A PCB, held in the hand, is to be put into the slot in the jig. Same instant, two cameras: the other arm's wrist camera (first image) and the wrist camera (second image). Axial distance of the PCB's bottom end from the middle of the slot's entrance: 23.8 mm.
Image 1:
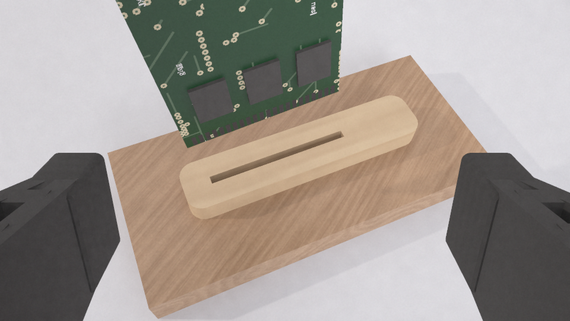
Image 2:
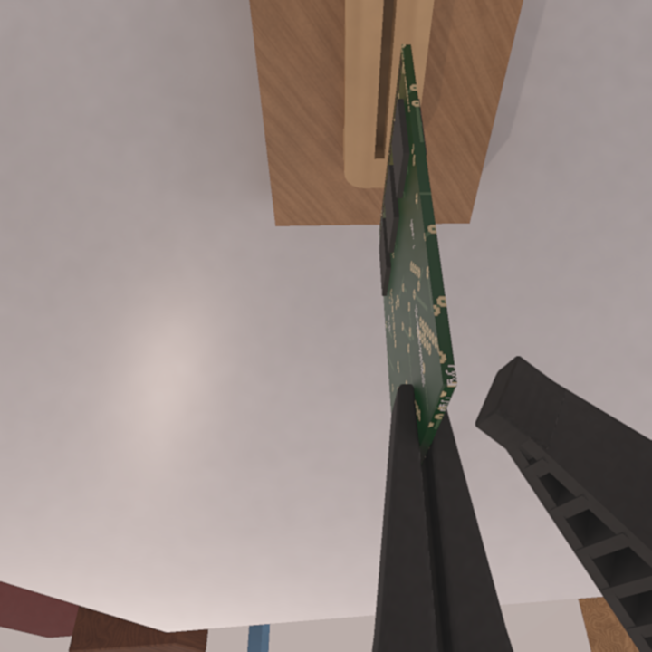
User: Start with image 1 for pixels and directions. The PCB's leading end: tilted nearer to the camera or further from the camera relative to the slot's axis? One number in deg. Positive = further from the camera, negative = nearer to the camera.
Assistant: 2
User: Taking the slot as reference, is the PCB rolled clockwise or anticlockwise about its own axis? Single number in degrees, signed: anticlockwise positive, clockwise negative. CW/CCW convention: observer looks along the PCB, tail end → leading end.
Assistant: -1
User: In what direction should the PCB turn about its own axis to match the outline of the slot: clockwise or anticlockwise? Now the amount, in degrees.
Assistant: 1° anticlockwise
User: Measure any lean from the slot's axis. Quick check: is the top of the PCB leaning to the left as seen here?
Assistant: Yes.
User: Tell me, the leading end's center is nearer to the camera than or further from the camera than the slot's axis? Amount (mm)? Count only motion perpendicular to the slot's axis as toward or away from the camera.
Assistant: 1.9 mm nearer
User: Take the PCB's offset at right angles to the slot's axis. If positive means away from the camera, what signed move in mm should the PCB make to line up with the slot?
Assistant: +1.9 mm
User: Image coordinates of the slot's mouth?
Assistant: (278, 156)
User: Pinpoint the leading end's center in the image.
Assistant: (263, 117)
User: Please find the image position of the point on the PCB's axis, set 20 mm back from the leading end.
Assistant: (255, 71)
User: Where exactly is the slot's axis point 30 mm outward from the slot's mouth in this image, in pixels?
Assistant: (279, 98)
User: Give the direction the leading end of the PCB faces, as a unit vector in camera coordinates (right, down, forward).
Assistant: [0.07, 0.50, 0.86]
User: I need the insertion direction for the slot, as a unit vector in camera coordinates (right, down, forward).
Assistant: [-0.01, 0.54, 0.84]
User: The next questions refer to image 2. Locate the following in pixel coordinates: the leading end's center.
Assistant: (392, 153)
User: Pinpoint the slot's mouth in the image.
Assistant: (385, 68)
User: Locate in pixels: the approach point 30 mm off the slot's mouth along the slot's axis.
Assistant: (396, 151)
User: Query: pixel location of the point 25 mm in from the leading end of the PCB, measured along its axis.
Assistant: (401, 249)
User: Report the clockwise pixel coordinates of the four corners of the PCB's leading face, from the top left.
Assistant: (401, 45), (410, 45), (385, 229), (378, 229)
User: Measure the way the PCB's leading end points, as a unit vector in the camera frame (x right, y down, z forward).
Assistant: [0.00, -0.85, 0.53]
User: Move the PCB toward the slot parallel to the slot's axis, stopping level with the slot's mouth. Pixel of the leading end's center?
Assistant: (384, 88)
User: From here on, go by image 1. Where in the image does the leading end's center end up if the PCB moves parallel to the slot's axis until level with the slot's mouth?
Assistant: (265, 161)
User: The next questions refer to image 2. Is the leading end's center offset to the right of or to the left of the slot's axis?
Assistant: left
